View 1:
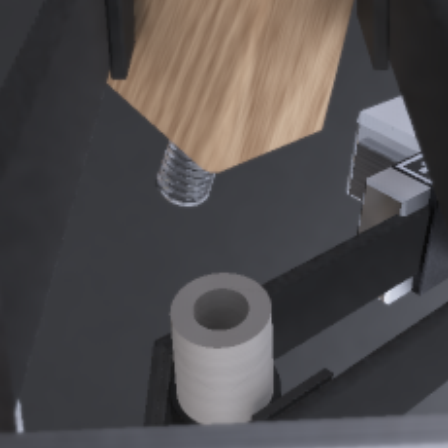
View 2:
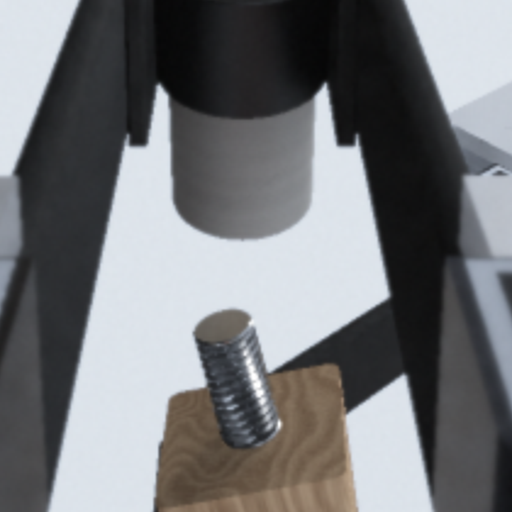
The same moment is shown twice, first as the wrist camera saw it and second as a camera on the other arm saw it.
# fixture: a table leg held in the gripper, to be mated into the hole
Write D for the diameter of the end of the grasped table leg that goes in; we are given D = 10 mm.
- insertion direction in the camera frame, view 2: [0.00, -0.86, -0.51]
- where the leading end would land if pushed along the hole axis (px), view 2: (220, 170)
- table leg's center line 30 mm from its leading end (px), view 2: (265, 483)
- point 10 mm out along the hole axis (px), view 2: (242, 247)
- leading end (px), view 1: (181, 189)
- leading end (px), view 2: (222, 325)
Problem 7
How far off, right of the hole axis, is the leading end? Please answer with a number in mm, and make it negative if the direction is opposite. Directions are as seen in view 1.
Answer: -5.9
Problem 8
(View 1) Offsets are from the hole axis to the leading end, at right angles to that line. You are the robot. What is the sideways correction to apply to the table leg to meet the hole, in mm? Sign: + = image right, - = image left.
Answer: +5.9 mm
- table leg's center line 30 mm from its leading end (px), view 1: (228, 51)
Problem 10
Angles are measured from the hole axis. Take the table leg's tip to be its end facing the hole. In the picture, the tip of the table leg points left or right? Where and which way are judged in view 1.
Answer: left
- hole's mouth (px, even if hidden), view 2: (242, 193)
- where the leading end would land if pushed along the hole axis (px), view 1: (190, 315)
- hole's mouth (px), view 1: (220, 309)
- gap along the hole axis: 30.4 mm
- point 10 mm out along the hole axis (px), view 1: (218, 269)
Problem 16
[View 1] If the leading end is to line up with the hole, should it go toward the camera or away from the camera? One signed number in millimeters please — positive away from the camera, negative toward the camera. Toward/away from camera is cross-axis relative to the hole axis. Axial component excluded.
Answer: 1.0
